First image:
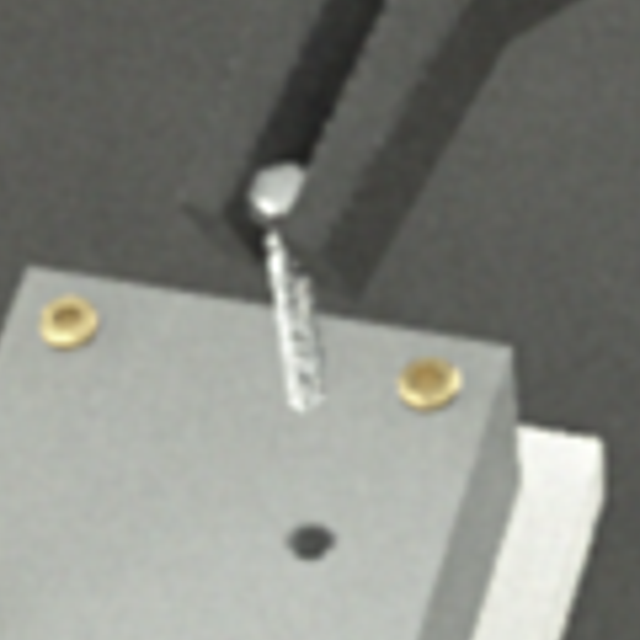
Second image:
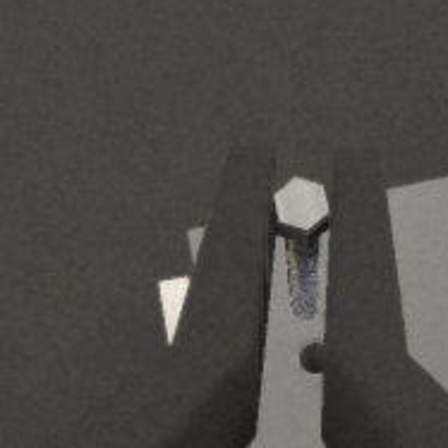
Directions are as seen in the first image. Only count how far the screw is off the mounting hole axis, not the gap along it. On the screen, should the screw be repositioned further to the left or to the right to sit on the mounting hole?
It should be repositioned further to the left.
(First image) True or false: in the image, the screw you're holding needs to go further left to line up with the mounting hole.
True
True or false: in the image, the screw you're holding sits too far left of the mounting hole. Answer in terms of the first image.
False
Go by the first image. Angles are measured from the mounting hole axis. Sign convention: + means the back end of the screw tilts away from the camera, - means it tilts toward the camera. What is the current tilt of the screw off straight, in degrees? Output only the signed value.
+8
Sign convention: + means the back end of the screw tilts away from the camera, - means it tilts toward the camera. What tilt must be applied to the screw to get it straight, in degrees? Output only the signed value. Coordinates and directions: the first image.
-8
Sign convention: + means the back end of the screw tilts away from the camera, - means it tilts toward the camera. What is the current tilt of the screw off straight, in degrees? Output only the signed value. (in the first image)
+8
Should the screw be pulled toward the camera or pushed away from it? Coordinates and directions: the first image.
pulled
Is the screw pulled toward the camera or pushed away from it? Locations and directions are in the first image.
pushed
